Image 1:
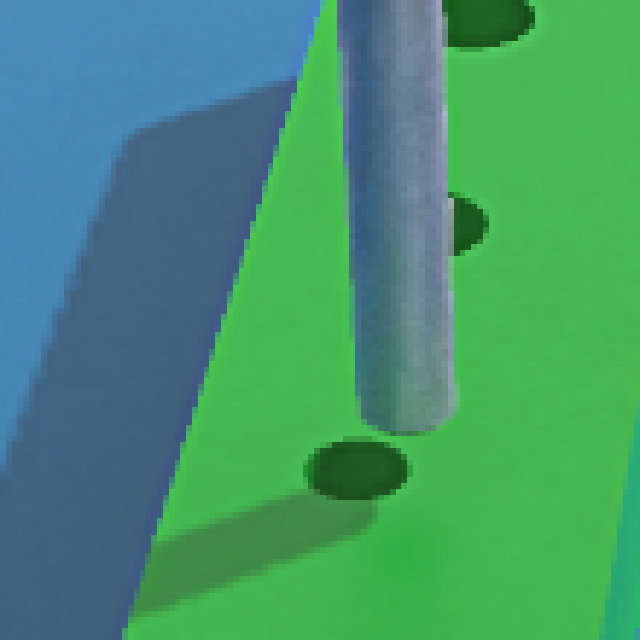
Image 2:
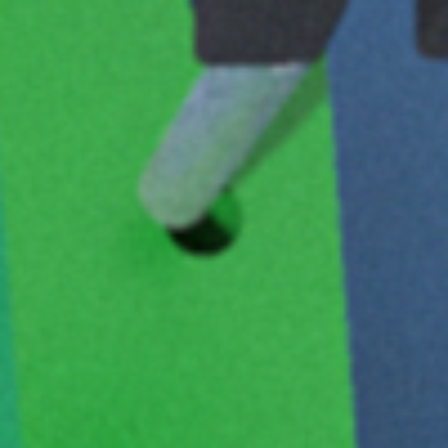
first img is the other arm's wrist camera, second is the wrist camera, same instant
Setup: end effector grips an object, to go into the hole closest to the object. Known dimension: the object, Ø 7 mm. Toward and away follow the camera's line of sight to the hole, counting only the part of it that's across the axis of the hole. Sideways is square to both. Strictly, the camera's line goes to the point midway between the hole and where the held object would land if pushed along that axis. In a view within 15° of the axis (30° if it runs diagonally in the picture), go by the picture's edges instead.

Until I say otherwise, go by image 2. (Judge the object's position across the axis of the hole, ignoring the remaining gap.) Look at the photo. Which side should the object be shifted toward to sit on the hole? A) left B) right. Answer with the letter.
B
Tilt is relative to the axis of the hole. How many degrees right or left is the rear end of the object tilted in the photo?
4.4° right.
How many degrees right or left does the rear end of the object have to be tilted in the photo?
4.4° left.
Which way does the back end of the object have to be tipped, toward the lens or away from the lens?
Away from the lens
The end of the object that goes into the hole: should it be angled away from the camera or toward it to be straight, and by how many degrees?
Toward the camera, 3.0°
